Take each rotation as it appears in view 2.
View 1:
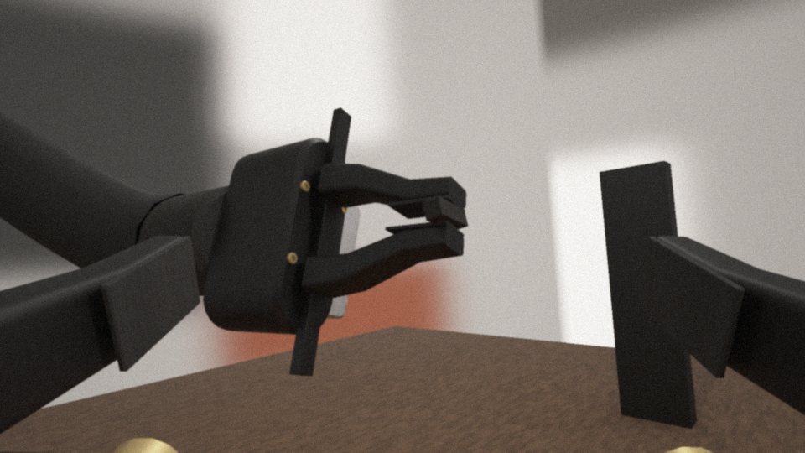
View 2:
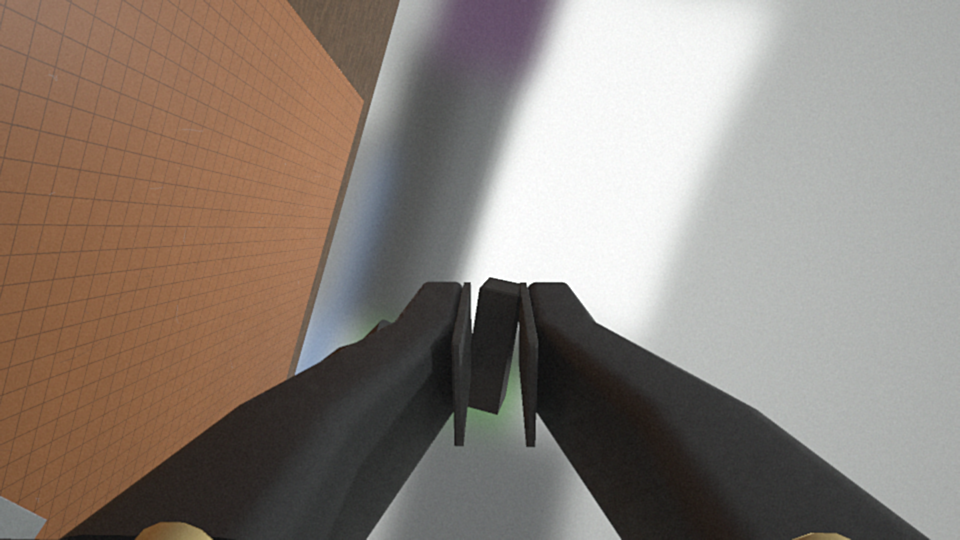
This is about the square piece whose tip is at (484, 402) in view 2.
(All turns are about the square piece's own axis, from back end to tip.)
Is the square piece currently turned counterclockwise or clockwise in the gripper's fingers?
clockwise
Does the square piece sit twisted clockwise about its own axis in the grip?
yes
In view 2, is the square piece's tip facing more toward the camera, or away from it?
away
